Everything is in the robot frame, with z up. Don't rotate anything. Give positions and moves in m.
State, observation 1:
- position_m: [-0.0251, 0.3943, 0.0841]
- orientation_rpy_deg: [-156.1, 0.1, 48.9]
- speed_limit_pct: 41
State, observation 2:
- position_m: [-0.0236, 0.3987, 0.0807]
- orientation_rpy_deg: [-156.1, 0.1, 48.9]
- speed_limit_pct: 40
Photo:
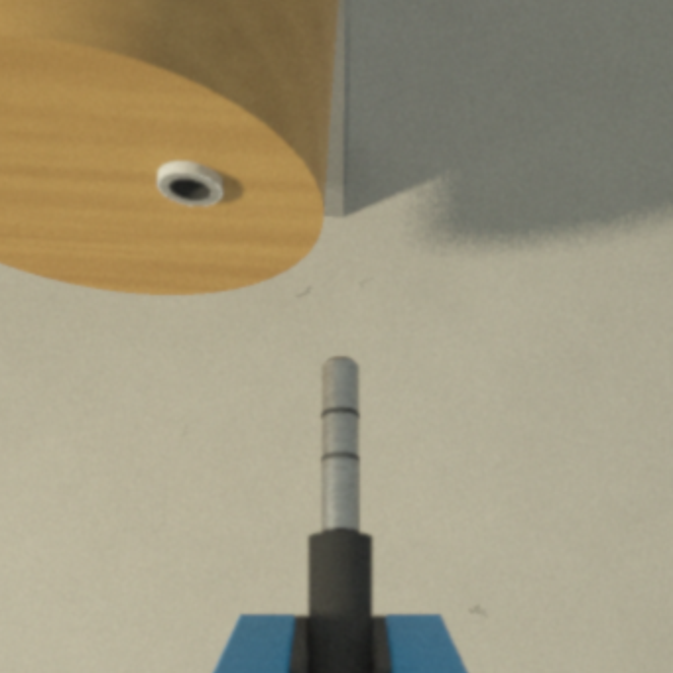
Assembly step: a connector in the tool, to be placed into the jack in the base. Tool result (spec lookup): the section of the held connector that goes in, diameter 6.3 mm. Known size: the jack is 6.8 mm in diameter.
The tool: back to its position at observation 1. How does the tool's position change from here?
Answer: [-0.0015, -0.0044, 0.0034]
